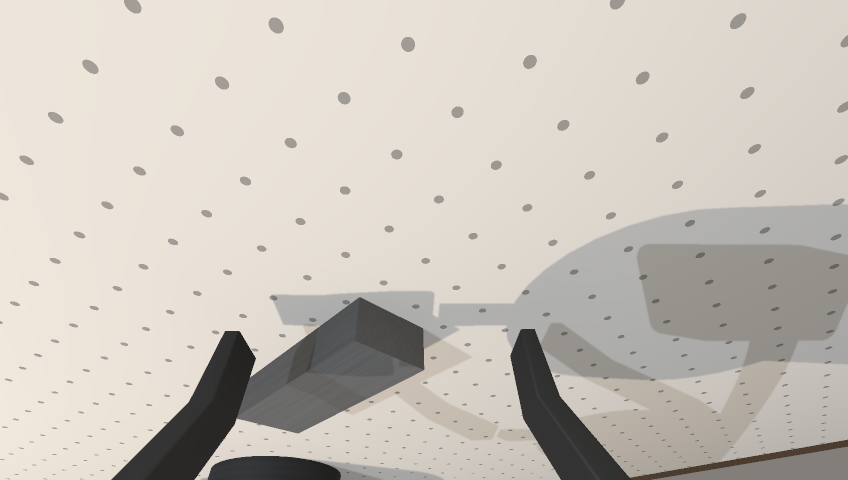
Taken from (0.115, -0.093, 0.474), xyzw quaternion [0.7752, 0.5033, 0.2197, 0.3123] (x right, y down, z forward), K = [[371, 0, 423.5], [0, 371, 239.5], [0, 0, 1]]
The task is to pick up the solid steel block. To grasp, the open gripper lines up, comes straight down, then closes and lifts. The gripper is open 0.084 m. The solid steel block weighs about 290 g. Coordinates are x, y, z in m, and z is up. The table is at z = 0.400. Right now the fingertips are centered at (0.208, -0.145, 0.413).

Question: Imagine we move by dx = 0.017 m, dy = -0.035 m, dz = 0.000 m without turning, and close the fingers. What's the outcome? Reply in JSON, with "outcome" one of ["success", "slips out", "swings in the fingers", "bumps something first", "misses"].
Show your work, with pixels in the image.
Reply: Open fingertips: (205, 387) and (433, 384)
Their height above the table: 0.013 m
Way in: clear.
The fingers overlap it by 0.003 m from their tips.
Width at the pads: 0.051 m
Once gripped, the pads press on it about 5° from head-on.
Weight: about 290 g
Center of mass: (324, 375), 0.003 m horizontally from the middle of where it's gripped
The pads can hold that.
Answer: {"outcome": "success"}

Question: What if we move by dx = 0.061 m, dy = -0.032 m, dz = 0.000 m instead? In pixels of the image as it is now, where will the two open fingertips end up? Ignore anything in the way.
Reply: (288, 425) and (477, 422)

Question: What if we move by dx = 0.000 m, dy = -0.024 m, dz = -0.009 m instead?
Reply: (201, 338) and (444, 336)
